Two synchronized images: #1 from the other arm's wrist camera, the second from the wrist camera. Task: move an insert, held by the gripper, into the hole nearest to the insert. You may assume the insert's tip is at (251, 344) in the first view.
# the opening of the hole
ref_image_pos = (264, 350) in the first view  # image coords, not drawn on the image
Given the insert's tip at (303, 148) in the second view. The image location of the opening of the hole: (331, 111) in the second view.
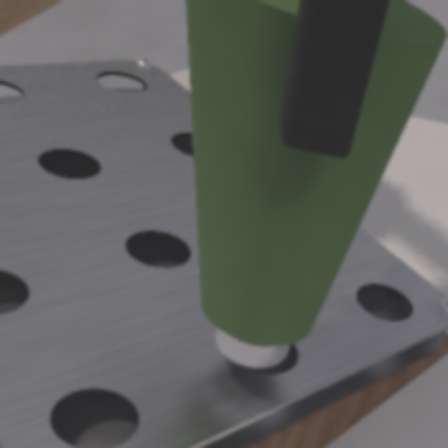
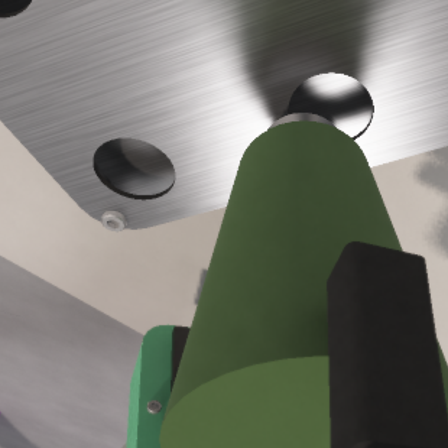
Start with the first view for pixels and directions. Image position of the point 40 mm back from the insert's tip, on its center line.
(283, 180)
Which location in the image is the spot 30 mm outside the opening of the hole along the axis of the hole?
(286, 247)
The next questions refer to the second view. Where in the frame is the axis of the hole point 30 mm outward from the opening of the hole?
(334, 210)
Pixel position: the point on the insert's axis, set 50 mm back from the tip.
(311, 332)
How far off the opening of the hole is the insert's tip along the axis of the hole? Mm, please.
6.4 mm
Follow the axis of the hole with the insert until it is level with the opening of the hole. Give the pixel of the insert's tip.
(303, 129)
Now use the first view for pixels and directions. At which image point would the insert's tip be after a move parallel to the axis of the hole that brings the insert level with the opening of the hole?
(247, 364)
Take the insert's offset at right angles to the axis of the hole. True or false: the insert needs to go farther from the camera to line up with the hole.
True
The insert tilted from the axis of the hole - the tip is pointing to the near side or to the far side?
near side
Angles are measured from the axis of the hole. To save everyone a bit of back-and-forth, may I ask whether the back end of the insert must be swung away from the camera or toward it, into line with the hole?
Toward
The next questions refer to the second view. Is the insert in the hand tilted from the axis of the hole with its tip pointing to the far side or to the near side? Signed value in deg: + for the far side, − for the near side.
3
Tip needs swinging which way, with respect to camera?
Toward the camera.
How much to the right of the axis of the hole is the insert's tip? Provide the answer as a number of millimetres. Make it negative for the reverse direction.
-6.1
